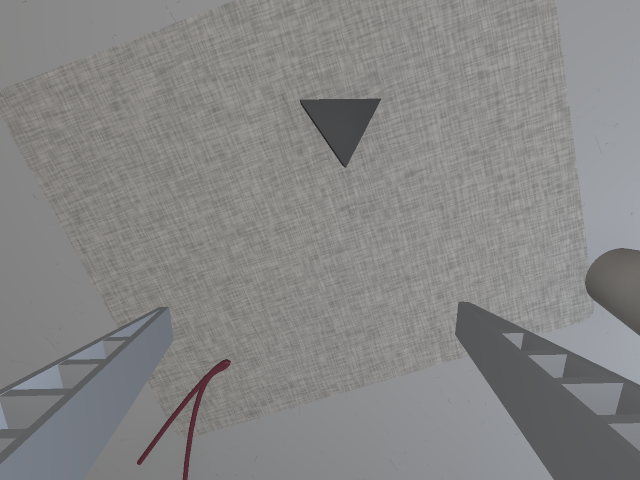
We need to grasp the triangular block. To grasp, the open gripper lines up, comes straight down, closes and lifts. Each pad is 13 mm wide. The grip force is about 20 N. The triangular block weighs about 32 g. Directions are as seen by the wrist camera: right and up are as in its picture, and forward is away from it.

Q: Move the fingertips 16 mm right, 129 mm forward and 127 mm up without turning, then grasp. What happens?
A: It's held firmly, and lifts cleanly.

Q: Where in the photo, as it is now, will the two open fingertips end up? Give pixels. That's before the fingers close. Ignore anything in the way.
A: (271, 106) and (407, 105)
